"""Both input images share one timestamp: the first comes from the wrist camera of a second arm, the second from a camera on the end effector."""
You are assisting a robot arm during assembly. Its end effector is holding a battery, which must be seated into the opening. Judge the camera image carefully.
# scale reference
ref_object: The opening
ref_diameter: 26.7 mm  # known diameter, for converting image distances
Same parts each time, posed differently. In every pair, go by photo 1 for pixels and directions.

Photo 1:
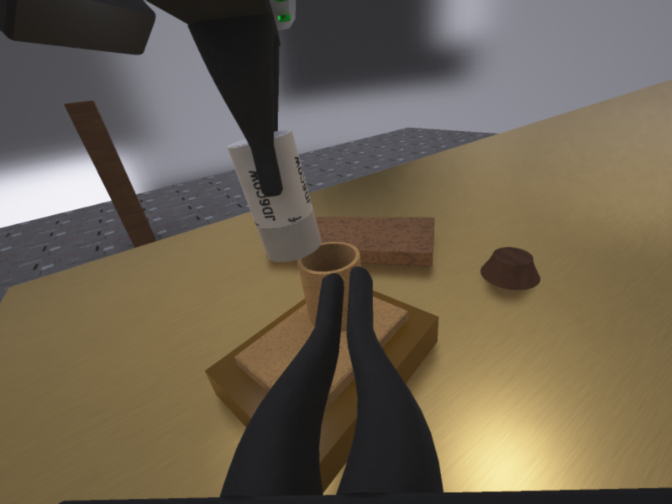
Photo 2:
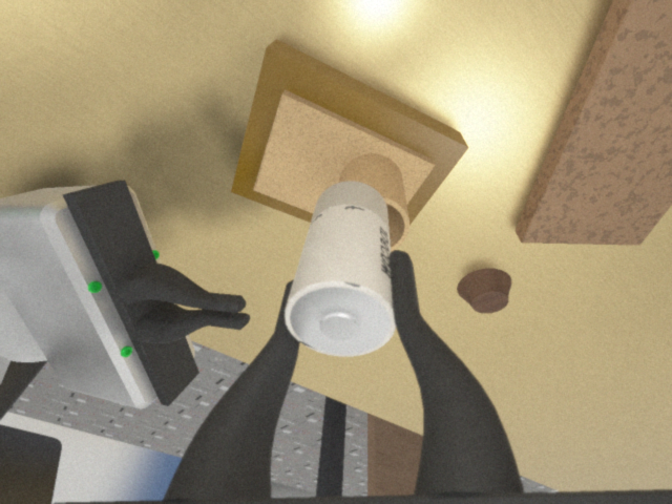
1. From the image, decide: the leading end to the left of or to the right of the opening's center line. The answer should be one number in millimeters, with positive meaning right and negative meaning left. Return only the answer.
-15.2
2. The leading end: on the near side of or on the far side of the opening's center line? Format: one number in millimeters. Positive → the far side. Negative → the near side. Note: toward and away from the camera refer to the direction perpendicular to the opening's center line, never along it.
-1.3
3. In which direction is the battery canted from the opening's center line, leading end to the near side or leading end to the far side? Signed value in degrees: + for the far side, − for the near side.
-2

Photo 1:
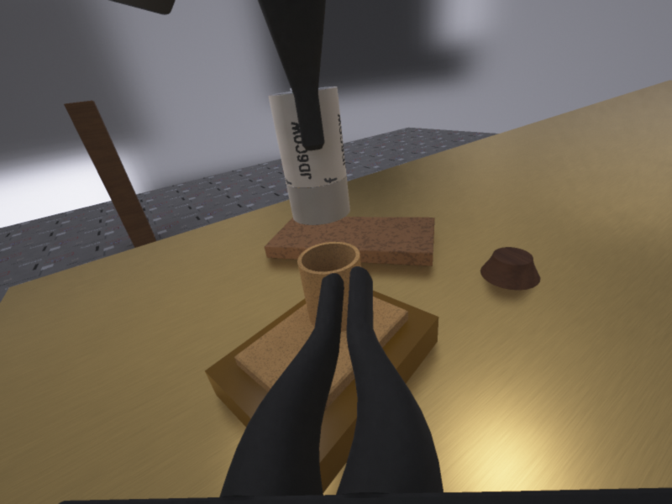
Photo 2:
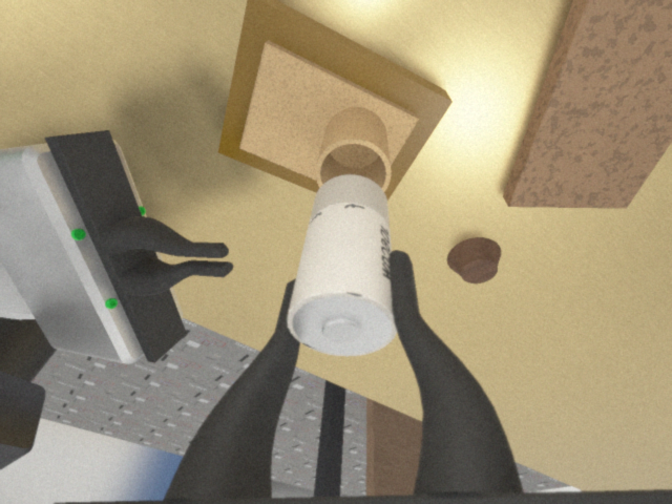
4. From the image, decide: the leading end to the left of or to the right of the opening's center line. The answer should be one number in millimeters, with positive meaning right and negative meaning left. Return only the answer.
-0.1
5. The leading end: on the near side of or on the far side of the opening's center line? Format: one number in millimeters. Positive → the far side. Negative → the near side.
0.1
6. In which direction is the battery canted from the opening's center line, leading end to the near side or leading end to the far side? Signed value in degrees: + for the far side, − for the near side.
0

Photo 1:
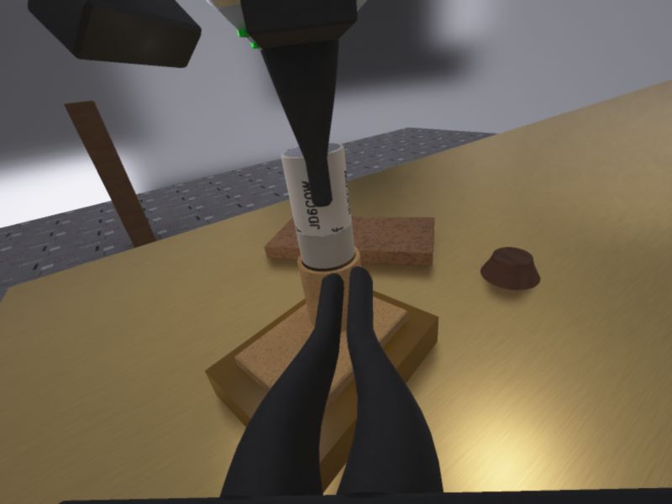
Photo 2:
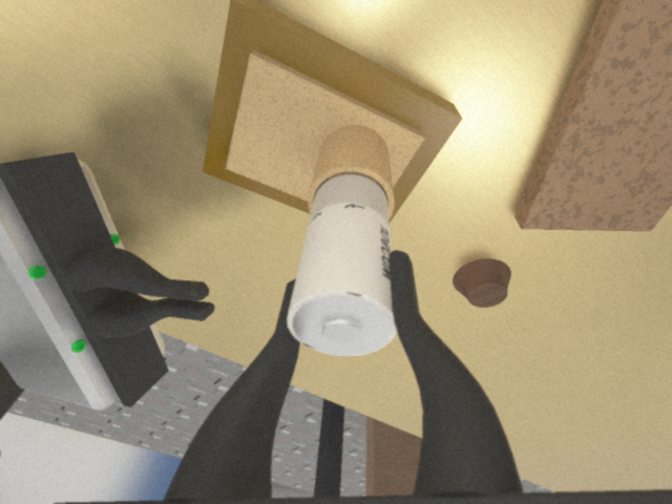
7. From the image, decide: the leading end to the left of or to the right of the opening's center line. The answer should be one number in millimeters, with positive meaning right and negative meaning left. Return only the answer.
0.0
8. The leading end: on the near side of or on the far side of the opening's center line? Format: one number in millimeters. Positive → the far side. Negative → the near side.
0.0
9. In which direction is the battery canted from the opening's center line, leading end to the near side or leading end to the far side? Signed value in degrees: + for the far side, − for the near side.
0

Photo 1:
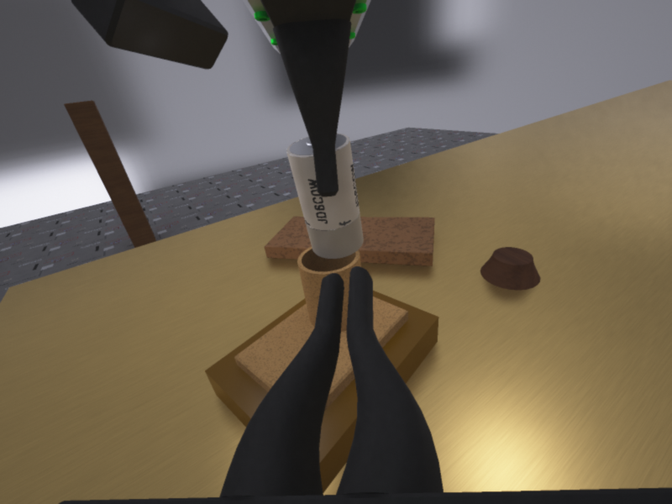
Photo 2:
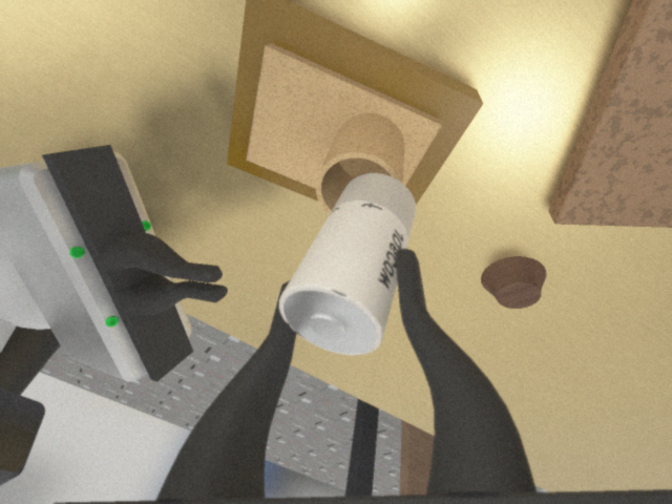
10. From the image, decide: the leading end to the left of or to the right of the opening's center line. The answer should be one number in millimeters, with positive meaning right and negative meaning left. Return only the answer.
5.4
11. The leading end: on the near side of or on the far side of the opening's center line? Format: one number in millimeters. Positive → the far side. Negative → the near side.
5.8
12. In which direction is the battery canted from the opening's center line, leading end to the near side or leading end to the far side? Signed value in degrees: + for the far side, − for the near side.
8

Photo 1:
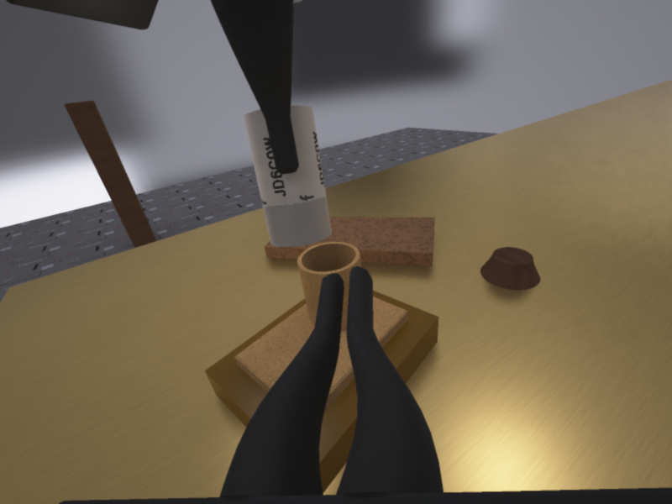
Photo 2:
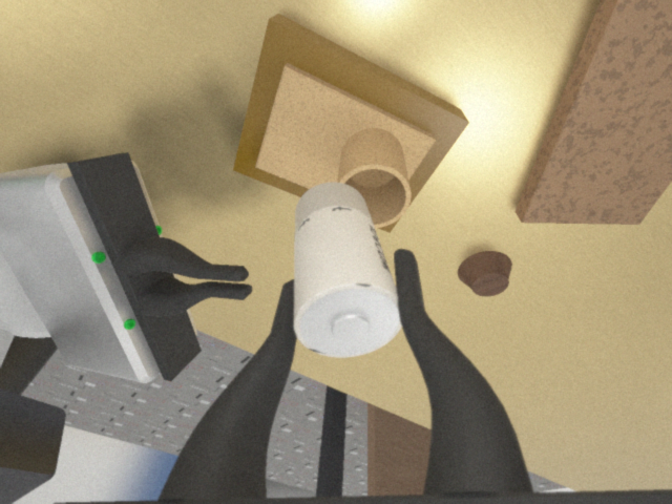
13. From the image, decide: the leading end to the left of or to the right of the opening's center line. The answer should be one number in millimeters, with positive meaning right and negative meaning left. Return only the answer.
-10.5
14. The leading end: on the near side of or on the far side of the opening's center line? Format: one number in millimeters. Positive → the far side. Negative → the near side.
-11.9
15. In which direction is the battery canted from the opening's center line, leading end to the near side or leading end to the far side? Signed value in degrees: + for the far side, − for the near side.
-11

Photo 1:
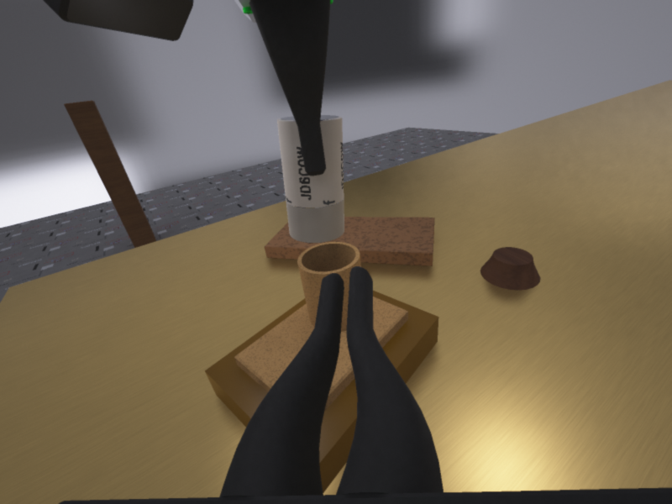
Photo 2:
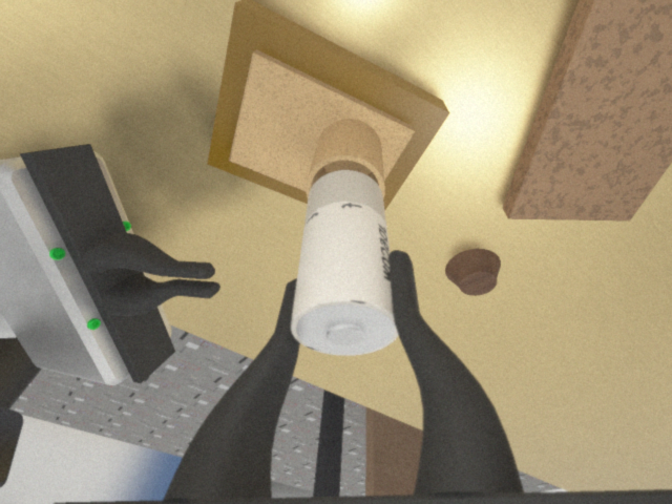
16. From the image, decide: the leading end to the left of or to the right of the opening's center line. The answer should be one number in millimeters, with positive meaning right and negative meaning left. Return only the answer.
-3.5
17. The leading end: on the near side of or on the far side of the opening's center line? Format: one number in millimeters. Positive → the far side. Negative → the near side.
2.5
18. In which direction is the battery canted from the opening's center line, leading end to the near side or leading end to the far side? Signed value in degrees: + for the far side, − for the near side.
-1
